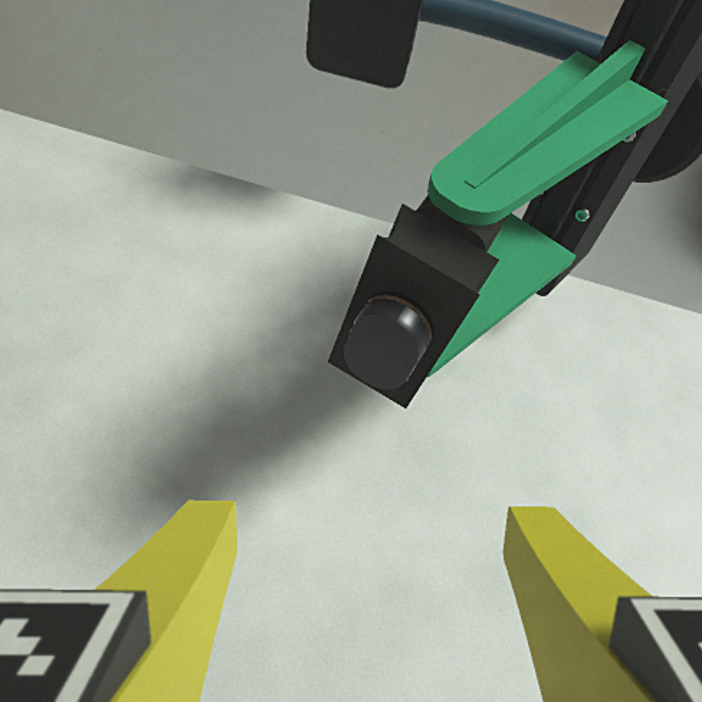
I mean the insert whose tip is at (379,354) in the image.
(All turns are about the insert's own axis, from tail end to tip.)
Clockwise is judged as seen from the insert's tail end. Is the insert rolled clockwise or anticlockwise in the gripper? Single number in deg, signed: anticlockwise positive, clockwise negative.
6

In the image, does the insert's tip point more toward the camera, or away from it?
toward

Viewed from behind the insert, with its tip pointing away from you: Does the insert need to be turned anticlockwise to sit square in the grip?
no
